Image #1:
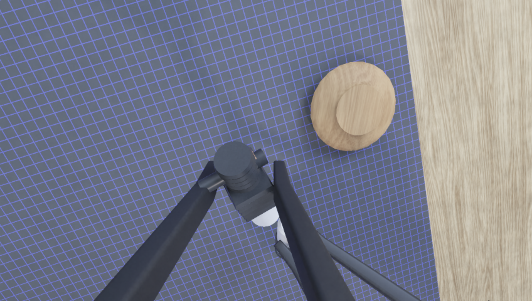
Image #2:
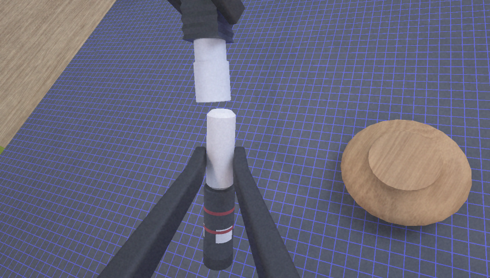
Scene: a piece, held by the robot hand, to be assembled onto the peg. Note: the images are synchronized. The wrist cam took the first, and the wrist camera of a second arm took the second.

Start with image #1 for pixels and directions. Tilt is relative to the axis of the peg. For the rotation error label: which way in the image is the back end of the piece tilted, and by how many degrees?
Left, 9.0°
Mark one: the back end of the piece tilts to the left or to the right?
left
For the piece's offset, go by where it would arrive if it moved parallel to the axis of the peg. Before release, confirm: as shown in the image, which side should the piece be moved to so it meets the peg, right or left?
Right
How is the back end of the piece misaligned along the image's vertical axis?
Tilted up
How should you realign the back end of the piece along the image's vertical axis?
Tilt it down
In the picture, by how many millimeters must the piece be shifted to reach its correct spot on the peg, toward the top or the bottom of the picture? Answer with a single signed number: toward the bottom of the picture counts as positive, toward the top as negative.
+7 mm
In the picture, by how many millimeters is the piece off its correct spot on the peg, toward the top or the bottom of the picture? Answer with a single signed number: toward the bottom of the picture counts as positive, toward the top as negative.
-7 mm
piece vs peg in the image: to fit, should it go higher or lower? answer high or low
low
